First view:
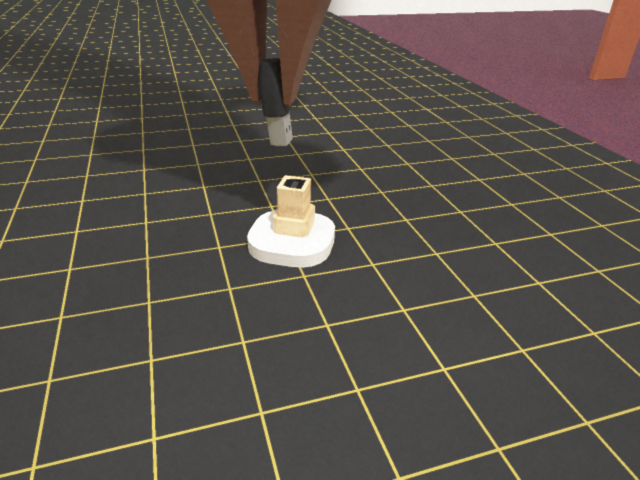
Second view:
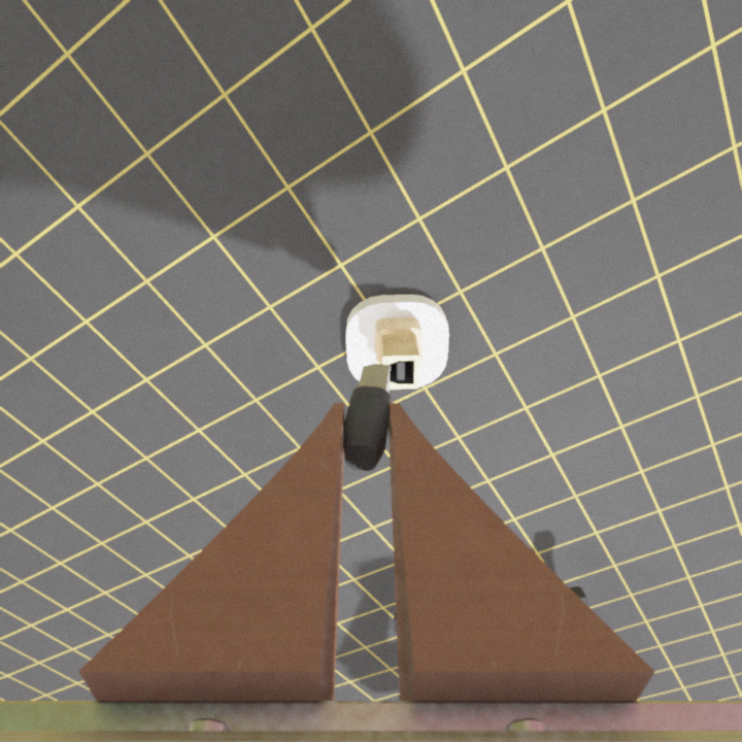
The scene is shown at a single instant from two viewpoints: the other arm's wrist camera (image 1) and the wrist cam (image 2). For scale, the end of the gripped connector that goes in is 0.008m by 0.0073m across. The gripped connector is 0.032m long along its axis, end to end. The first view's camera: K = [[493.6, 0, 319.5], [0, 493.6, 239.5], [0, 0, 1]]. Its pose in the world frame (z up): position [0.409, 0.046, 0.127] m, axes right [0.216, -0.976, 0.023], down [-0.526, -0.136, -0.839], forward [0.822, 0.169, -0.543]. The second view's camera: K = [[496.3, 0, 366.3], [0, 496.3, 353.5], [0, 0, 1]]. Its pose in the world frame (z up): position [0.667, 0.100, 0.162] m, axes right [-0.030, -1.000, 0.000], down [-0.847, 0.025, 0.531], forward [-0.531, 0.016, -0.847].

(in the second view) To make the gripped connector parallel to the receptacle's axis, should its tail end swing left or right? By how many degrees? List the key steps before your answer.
Tip at (376, 375)
30 mm back along its center line: (361, 451)
If it were straight, that would be at (378, 453)
The difference has a component of 16.4 px left
At about 4.54 px/mm, that's 16.4 / 4.54 = 3.6 mm
Its tail end leans asin(3.6 / 30) = 7° that way, so its tip points right
Answer: Right, 7°
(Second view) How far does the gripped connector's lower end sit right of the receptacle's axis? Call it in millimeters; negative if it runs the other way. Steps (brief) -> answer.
Tip at (376, 375), receptacle at (401, 372)
Gap along the axis ≈ 13.3 mm
Pushed straight in, it lands at (375, 349)
Its miss has a component of 24.0 px left
Scale that way ≈ 3.36 px/mm
Offset = 24.0 / 3.36 = 7.1 mm
Answer: -7.1
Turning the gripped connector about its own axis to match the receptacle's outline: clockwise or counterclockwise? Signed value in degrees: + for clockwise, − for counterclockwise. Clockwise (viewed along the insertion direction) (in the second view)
-2
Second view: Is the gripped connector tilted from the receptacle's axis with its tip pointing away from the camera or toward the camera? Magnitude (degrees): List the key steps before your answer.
Tip at (376, 375)
30 mm back along its center line: (361, 451)
If it were straight, that would be at (378, 453)
The difference has a component of 1.5 px toward the camera
At about 3.38 px/mm, that's 1.5 / 3.38 = 0.4 mm
Its tail end leans asin(0.4 / 30) = 1° that way, so its tip points away from the camera
Answer: Away, 1°
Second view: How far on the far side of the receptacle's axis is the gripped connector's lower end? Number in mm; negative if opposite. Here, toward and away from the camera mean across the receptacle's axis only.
-8.8
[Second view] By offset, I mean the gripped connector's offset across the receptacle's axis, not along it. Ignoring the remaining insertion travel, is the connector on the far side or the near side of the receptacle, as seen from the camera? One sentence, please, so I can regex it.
It is on the near side.
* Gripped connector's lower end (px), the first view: (281, 142)
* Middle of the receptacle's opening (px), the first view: (294, 183)
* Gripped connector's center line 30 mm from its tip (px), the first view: (270, 65)
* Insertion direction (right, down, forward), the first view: [-0.02, 0.84, 0.54]
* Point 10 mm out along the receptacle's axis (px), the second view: (403, 392)
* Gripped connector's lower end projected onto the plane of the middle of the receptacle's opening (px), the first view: (281, 172)
